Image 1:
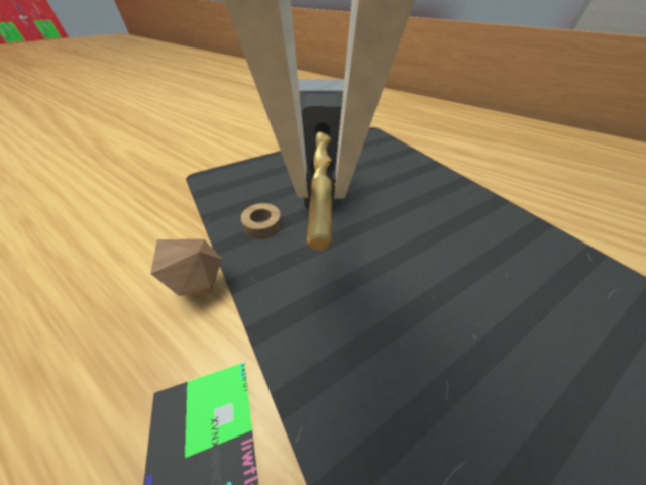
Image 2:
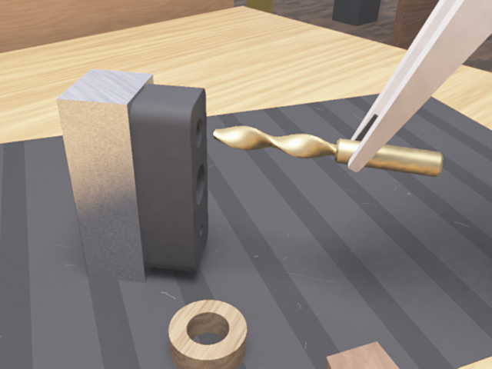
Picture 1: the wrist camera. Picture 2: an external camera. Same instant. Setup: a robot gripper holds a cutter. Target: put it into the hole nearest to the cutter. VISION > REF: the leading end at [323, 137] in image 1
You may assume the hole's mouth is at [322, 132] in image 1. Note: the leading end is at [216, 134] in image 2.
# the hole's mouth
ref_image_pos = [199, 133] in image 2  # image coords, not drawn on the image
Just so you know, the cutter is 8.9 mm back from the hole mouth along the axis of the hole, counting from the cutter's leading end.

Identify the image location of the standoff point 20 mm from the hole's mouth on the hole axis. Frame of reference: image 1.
[324, 143]
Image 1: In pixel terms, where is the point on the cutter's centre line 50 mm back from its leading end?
[322, 173]
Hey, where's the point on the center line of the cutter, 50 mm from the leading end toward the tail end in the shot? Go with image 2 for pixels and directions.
[314, 147]
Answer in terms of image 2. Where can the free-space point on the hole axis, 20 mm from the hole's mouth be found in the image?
[237, 136]
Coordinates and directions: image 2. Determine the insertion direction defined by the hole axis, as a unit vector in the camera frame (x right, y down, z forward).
[-0.99, -0.10, 0.10]
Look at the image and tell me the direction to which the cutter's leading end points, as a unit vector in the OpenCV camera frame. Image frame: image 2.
[-0.98, -0.15, 0.15]
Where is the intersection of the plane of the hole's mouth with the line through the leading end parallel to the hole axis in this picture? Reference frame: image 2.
[199, 132]
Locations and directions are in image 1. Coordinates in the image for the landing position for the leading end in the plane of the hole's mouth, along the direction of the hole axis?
[323, 132]
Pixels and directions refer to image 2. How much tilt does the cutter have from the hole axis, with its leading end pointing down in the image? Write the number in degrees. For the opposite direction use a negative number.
-3
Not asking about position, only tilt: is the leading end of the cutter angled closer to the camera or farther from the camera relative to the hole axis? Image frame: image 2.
Farther
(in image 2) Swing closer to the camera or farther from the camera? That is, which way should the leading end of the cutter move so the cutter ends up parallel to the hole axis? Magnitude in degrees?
Closer, 3 degrees
